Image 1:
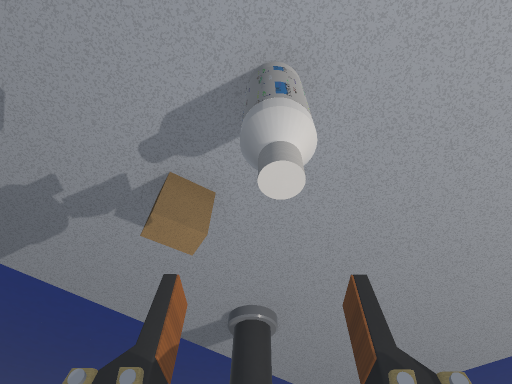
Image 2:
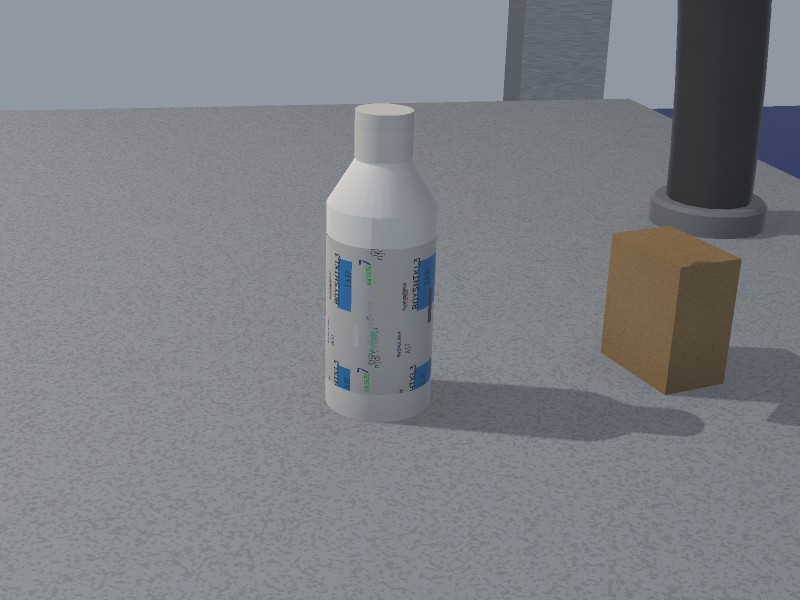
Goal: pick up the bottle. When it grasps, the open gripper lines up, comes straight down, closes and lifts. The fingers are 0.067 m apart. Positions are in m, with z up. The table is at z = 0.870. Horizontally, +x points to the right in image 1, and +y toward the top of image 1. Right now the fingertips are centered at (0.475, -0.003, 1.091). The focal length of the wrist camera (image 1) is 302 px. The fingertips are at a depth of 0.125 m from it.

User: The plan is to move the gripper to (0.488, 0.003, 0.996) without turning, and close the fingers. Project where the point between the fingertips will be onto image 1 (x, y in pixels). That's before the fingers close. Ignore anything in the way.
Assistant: (283, 157)

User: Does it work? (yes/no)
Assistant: yes

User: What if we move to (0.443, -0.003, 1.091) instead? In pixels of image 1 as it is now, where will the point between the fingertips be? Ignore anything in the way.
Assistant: (186, 289)

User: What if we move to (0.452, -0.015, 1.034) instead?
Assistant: (223, 217)

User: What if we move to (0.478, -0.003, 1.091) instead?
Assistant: (270, 290)

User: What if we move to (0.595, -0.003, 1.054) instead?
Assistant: (501, 230)
